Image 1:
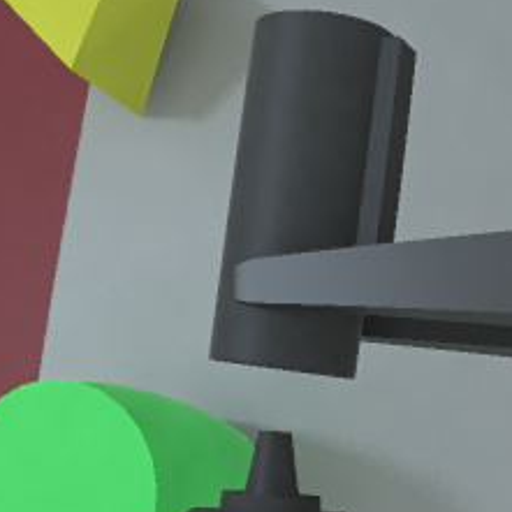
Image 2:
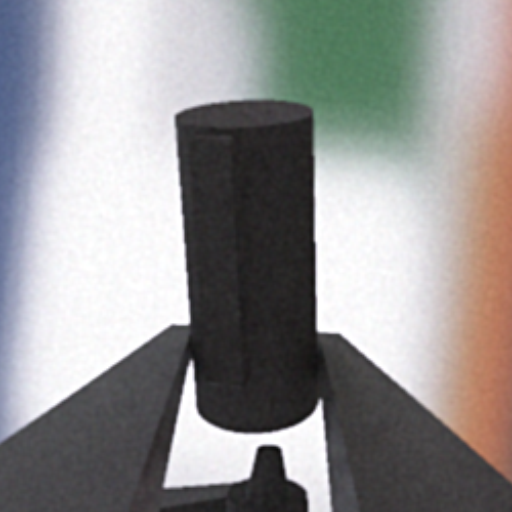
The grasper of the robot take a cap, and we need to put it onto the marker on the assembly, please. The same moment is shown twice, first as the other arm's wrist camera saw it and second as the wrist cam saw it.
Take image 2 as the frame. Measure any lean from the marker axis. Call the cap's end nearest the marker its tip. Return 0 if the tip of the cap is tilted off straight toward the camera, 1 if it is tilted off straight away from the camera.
1

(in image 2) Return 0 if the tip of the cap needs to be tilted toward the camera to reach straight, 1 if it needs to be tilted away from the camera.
0

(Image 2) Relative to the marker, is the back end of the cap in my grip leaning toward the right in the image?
No

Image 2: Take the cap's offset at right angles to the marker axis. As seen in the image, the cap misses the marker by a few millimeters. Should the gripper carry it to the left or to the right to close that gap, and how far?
To the right, 2 mm
